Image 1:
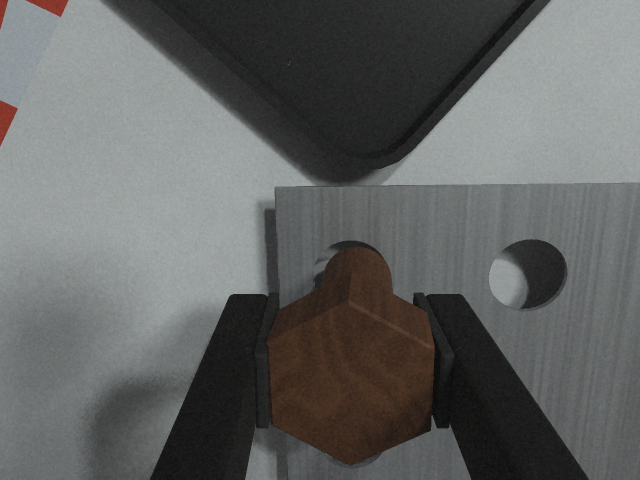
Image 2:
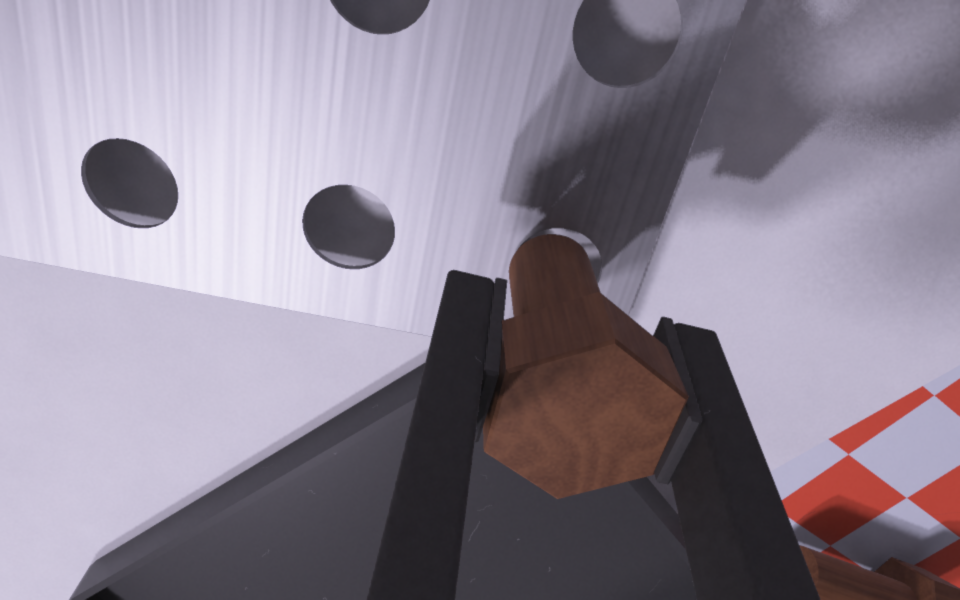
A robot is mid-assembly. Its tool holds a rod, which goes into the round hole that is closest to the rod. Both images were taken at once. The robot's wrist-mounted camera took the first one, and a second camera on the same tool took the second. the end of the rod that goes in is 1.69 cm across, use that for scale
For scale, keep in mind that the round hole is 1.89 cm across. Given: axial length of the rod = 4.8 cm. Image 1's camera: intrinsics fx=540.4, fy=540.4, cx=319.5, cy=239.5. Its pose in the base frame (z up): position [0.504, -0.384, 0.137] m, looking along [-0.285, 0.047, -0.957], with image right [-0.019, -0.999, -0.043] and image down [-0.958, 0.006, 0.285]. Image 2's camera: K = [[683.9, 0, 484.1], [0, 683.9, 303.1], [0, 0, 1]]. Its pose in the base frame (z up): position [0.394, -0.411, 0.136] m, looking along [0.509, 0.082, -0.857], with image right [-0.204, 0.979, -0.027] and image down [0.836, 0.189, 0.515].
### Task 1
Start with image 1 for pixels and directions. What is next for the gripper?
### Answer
Tilt the rod's tail end 3° right, pivoting on its tip. Move the rod 0.2 cm left. Then slide it straight in.
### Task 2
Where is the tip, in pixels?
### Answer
(357, 279)
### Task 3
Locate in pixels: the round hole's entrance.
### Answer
(350, 276)
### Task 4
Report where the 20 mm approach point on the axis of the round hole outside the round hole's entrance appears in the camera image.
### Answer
(351, 309)
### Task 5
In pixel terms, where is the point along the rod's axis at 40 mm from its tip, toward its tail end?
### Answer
(351, 363)
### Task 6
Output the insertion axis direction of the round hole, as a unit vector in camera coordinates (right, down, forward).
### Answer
[0.04, -0.29, 0.96]
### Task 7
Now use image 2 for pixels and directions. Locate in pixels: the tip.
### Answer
(549, 271)
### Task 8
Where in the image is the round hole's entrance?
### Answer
(556, 269)
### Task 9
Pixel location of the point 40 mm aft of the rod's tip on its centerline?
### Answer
(576, 392)
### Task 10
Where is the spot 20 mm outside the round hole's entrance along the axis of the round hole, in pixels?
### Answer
(563, 321)
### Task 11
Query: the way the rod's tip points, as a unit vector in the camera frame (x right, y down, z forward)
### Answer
[-0.02, -0.51, 0.86]
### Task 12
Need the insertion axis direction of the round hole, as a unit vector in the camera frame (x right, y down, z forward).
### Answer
[0.03, -0.51, 0.86]
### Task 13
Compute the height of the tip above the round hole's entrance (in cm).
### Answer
0.2 cm
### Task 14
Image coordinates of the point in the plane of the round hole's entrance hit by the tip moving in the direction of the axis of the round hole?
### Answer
(549, 267)
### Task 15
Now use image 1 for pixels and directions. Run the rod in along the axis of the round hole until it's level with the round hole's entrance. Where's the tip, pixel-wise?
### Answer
(357, 277)
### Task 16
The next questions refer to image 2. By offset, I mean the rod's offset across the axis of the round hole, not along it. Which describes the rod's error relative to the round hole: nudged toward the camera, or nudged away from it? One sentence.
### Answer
It's nudged toward the camera.
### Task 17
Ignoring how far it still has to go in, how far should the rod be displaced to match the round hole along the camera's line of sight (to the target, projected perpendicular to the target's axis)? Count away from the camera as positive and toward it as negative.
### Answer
+1 mm
